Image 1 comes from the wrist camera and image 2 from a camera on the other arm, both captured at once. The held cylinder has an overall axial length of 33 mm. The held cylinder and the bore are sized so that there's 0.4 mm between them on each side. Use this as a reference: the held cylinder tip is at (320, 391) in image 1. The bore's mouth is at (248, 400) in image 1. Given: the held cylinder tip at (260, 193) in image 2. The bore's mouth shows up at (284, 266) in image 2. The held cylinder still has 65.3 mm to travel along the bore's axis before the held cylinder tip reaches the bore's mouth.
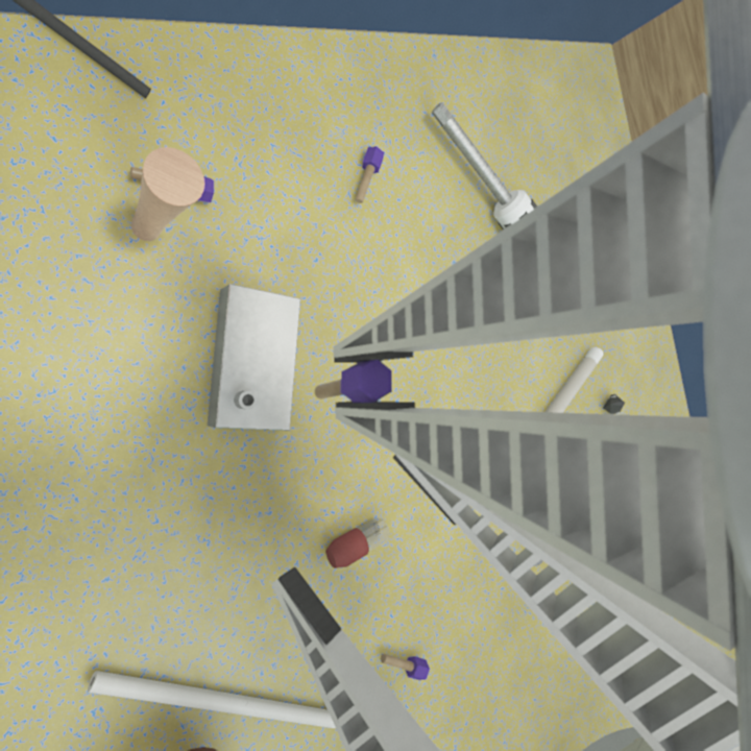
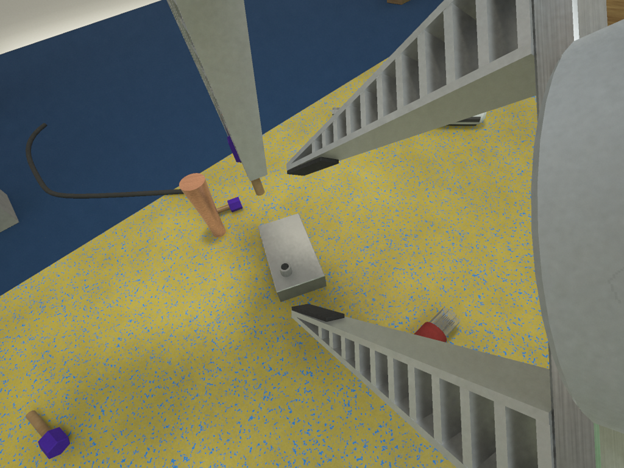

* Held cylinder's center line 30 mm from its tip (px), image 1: (370, 380)
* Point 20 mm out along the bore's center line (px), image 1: (265, 400)
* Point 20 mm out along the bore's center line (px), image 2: (279, 249)
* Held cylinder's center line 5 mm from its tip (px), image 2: (257, 185)
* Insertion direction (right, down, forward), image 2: [0.11, 0.63, 0.77]
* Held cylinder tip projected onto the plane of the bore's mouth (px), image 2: (283, 262)
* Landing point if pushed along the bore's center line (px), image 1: (248, 392)
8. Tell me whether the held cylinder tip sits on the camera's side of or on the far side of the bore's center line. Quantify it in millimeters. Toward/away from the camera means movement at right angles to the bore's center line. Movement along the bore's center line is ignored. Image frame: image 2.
Far side, 3.5 mm
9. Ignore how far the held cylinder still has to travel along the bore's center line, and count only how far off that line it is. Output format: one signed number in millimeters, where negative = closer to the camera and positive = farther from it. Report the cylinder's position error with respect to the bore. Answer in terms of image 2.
3.5
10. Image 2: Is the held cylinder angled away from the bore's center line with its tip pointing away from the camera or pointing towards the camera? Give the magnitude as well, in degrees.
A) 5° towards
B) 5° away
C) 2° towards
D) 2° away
A
